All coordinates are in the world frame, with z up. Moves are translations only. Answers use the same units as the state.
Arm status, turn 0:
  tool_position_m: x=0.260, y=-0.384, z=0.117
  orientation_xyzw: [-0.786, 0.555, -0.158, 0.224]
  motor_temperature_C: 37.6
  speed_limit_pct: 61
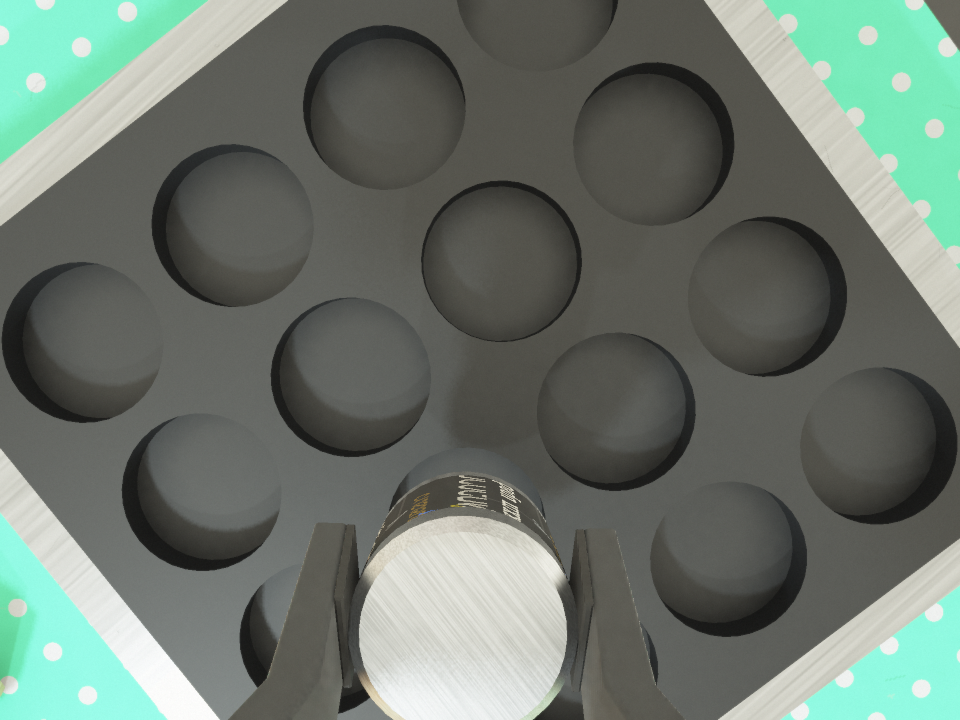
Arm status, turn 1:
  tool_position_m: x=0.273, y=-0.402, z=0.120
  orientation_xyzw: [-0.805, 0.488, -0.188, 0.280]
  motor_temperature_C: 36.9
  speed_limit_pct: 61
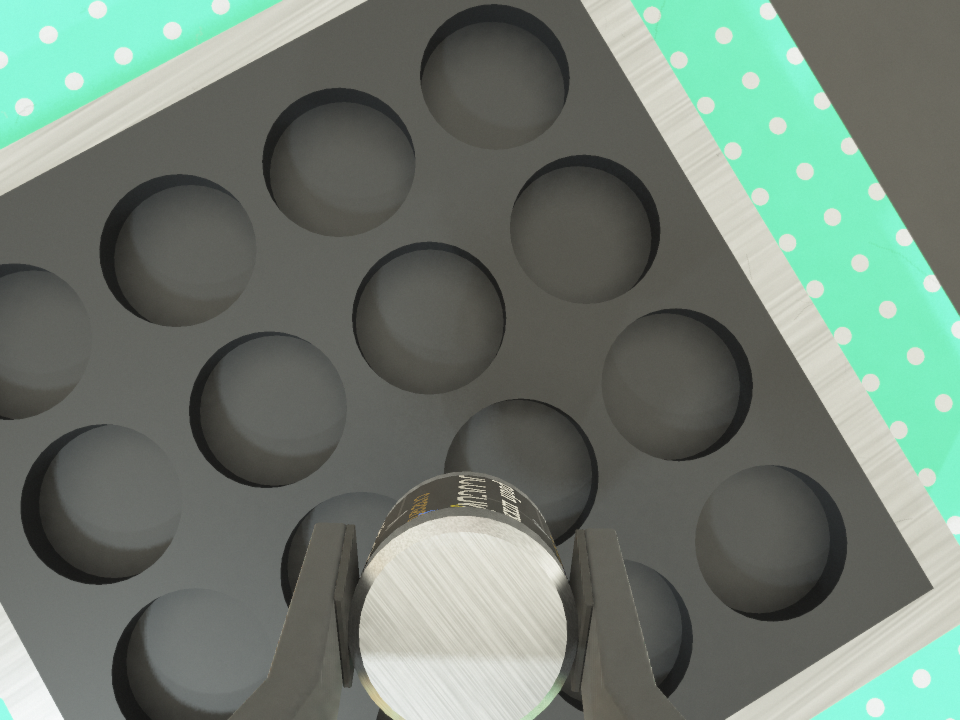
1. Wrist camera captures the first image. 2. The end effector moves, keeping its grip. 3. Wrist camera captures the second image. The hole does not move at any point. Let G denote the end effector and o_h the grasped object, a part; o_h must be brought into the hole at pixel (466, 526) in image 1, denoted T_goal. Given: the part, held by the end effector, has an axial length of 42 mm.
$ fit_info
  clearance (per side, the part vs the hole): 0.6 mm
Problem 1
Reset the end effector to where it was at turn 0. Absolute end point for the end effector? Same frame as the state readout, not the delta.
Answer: x=0.260, y=-0.384, z=0.117
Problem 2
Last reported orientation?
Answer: [-0.805, 0.488, -0.188, 0.280]
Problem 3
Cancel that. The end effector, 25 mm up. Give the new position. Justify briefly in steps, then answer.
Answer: Now at x=0.273, y=-0.402, z=0.120
Move by x=0.000, y=0.000, z=0.025
x: 0.273 + 0.000 = 0.273
y: -0.402 + 0.000 = -0.402
z: 0.120 + 0.025 = 0.145
Final answer: x=0.273, y=-0.402, z=0.145
